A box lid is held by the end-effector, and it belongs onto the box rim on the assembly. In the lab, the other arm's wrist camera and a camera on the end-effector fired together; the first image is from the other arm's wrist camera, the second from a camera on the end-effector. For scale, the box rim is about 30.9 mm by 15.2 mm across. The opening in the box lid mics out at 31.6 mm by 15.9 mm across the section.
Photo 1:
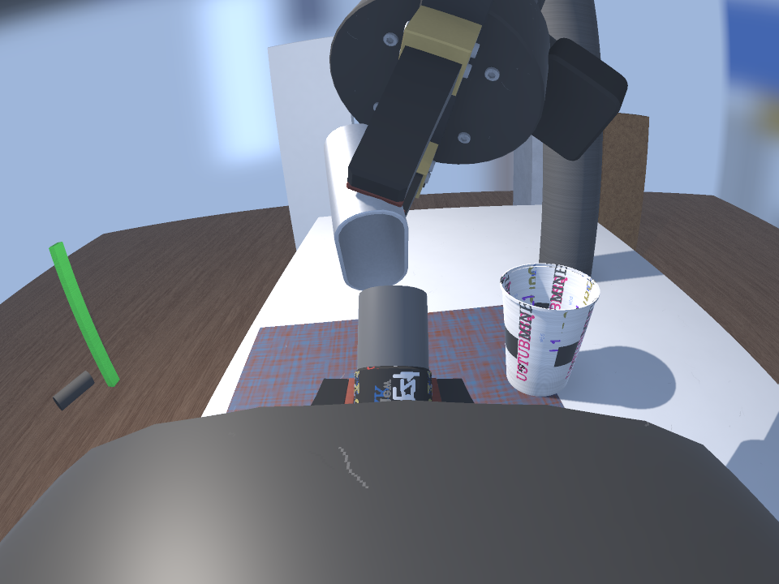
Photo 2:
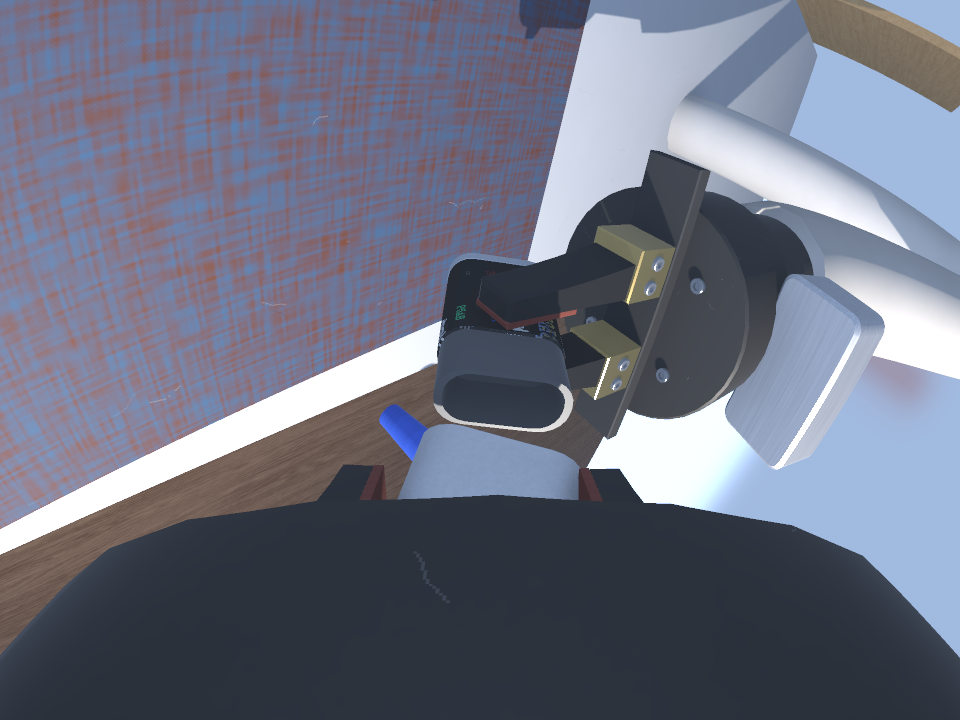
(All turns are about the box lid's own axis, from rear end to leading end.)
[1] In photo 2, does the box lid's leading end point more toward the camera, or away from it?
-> away
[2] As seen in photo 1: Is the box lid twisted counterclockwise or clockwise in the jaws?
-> counterclockwise
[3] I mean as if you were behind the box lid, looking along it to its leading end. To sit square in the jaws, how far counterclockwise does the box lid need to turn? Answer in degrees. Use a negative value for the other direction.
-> 7
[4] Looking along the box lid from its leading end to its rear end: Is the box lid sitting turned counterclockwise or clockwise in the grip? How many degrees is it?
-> 7 degrees counterclockwise
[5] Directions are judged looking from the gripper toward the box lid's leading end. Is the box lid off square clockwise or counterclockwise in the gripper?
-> clockwise
